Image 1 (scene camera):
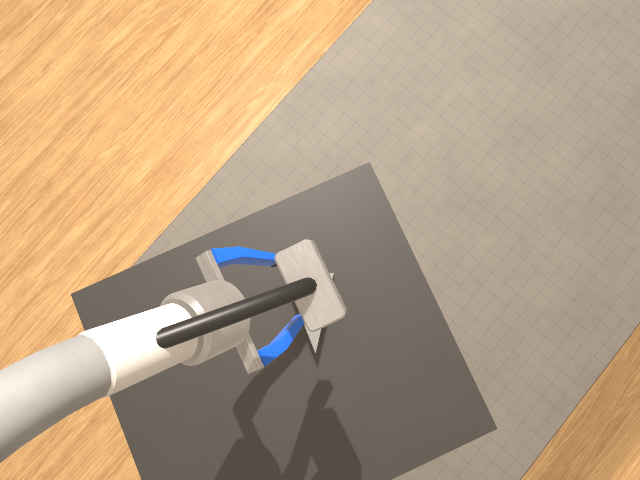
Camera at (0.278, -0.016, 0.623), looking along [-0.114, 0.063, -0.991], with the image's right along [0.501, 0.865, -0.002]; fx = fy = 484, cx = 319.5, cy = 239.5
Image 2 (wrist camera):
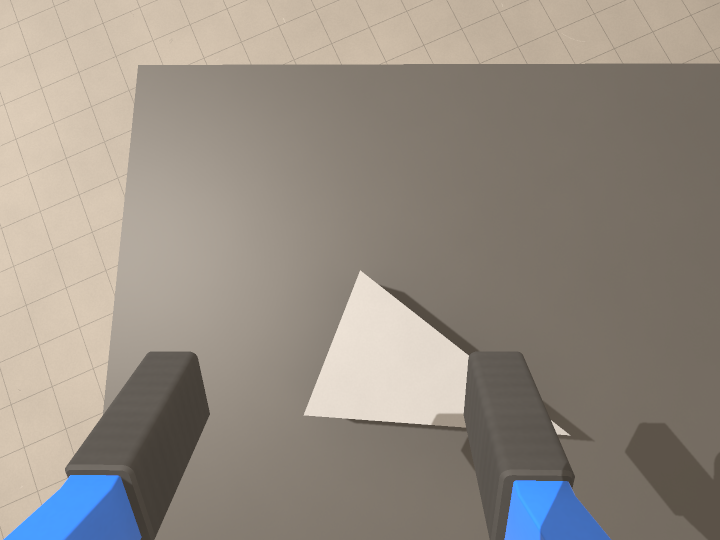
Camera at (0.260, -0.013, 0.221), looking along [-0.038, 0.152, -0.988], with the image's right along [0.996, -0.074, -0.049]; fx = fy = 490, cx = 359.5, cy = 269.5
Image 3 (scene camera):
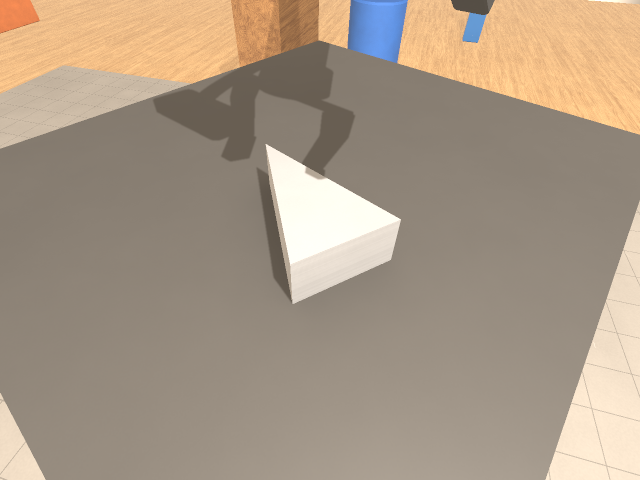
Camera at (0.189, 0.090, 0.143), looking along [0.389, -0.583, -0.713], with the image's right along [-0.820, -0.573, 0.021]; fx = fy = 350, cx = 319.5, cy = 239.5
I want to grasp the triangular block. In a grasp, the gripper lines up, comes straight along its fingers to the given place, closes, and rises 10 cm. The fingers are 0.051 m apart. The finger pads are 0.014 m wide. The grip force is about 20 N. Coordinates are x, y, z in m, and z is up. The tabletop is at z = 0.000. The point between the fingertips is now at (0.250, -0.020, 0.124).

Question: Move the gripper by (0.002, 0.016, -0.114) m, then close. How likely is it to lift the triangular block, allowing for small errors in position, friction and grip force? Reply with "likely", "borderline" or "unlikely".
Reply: unlikely

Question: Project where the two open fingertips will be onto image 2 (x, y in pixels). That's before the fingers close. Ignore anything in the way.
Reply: (303, 324) and (421, 324)

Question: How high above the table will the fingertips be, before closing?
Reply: 0.010 m

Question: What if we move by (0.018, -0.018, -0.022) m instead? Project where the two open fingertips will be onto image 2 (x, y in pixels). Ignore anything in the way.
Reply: (317, 450) and (539, 453)

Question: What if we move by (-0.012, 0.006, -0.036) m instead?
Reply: (208, 354) and (396, 354)

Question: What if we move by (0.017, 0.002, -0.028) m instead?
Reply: (311, 364) and (515, 364)
